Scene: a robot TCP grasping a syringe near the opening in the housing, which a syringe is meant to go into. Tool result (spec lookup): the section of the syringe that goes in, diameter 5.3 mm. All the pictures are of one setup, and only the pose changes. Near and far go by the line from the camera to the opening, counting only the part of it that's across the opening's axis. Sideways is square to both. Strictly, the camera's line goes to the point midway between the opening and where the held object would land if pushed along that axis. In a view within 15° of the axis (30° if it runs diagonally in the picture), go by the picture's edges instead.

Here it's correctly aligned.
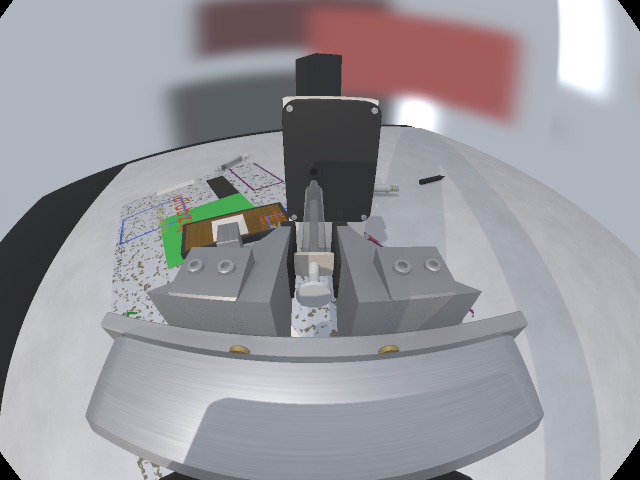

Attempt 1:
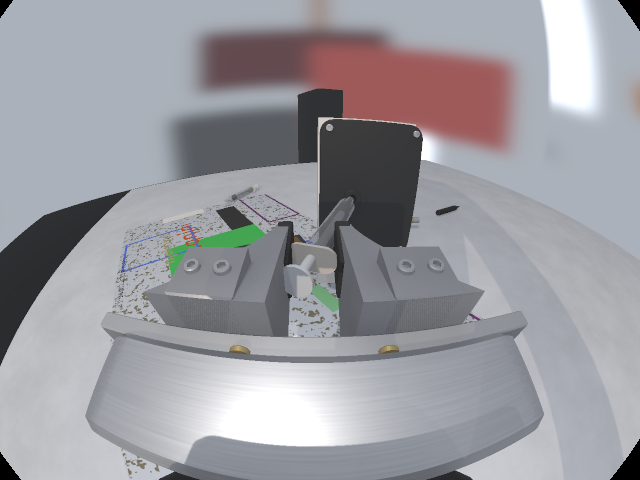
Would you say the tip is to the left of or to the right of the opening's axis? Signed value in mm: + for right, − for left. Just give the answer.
-1.4

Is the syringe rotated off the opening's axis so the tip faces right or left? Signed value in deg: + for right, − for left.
17

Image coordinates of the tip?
[350, 199]

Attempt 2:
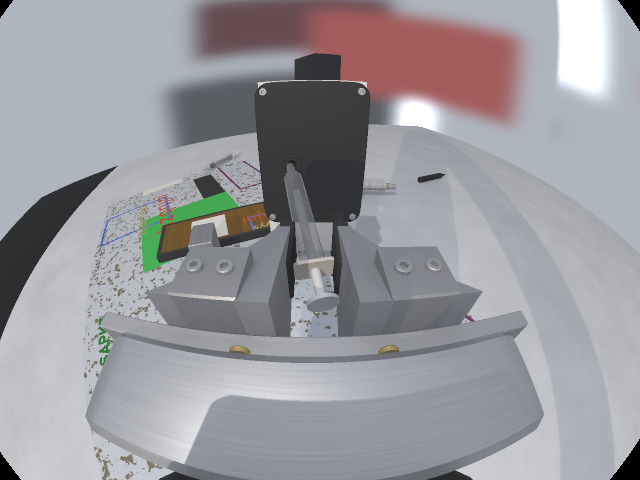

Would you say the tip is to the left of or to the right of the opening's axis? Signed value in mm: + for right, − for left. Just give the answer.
-1.0

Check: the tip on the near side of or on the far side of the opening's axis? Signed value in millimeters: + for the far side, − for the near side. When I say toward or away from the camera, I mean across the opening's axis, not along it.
0.8

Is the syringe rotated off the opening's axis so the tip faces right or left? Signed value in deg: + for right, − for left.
-14

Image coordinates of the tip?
[290, 166]

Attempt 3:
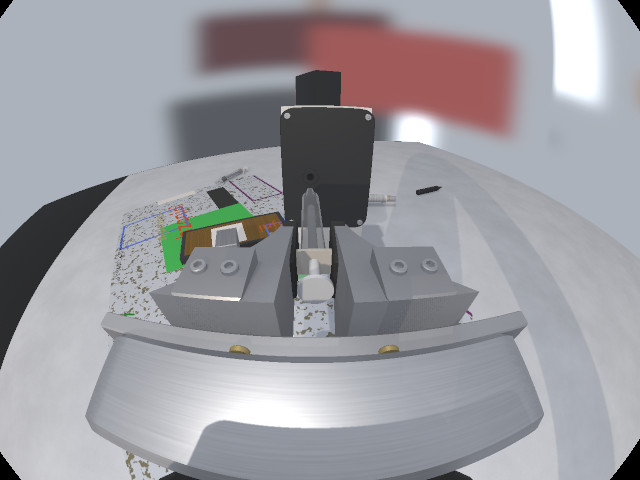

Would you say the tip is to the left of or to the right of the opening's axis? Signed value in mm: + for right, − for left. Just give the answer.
0.1

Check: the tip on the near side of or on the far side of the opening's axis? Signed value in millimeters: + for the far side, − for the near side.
1.6

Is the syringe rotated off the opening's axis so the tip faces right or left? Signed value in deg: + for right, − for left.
-2

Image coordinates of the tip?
[309, 190]

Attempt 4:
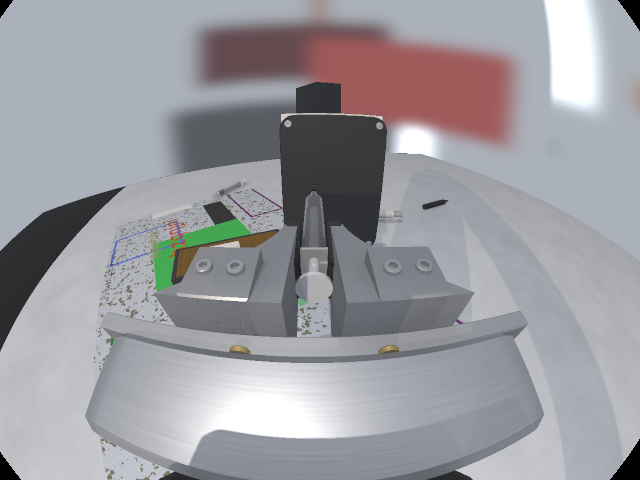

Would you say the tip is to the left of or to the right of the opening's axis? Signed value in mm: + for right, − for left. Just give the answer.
-0.1

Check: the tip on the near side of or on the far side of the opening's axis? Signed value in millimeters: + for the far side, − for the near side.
0.1

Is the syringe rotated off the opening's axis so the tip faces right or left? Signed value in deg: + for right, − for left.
0

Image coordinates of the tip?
[313, 193]

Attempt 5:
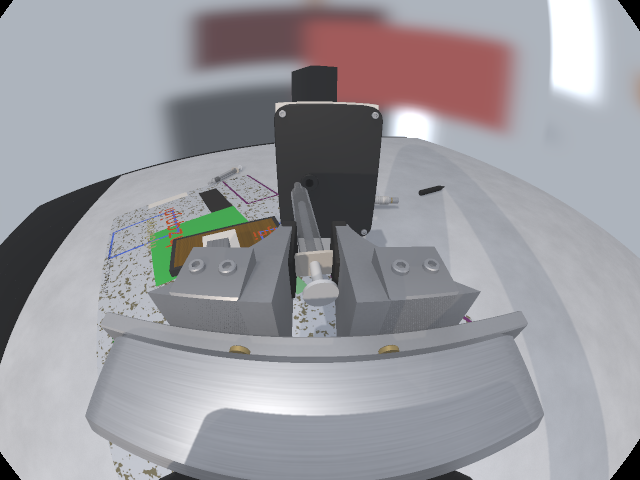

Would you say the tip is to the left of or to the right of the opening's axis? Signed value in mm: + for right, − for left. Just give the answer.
-7.6

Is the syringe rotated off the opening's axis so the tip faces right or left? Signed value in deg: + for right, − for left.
-7

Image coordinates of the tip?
[297, 184]

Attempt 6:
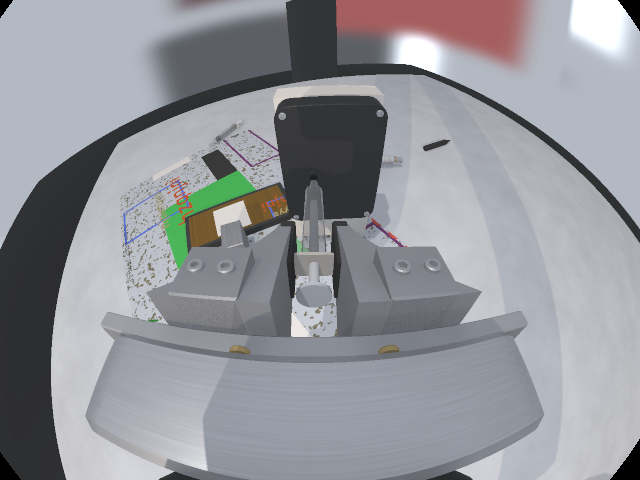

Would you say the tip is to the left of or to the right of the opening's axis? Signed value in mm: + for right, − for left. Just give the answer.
-0.1

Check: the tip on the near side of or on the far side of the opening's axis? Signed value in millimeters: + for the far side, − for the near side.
-2.2

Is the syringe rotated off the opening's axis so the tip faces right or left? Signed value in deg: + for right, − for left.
1

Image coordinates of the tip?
[313, 182]

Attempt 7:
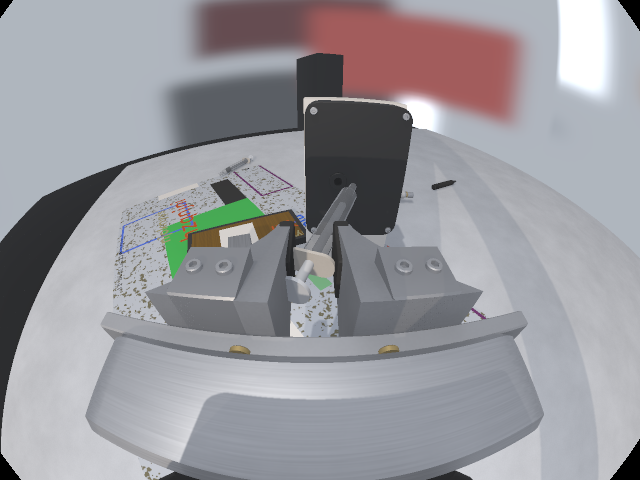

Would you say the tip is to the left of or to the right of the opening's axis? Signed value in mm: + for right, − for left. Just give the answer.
8.5

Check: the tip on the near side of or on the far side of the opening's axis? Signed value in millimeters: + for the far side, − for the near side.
3.4

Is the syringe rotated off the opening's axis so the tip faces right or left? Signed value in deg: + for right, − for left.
19

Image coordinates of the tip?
[353, 186]
